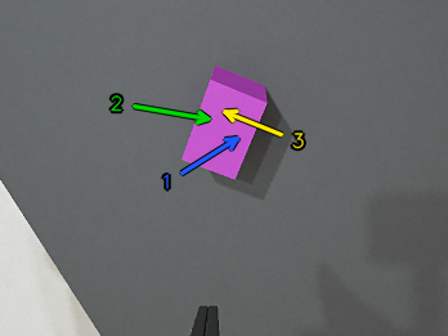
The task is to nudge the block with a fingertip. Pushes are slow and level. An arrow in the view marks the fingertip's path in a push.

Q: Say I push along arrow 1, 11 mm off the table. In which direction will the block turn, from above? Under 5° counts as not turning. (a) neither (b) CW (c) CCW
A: c
